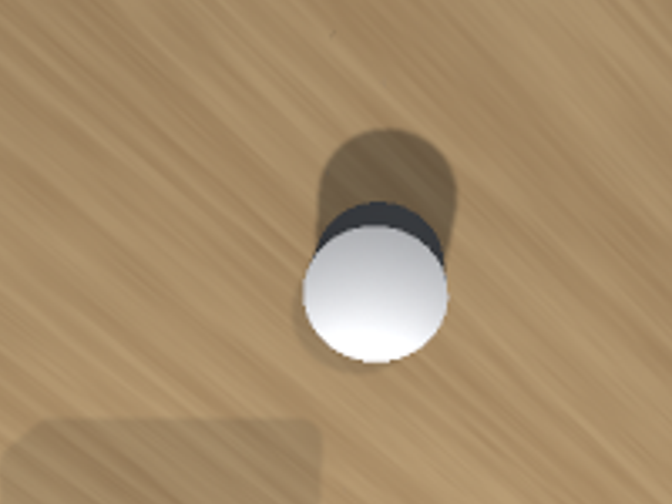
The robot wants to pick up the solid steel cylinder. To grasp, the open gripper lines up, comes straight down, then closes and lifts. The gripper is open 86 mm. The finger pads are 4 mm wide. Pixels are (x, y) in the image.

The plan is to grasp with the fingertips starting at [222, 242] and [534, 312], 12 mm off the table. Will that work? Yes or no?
Yes
